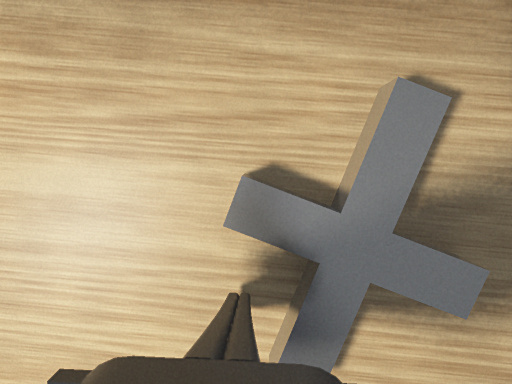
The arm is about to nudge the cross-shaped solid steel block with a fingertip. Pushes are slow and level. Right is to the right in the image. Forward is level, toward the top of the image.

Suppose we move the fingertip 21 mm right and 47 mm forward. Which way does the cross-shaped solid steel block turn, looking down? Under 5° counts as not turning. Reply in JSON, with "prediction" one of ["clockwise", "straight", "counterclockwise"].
{"prediction": "clockwise"}

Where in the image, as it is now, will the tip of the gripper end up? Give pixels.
(284, 206)

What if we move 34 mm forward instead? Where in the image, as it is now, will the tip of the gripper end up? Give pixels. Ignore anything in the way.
(238, 233)

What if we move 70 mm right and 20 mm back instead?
(388, 347)

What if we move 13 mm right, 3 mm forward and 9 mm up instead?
(266, 307)
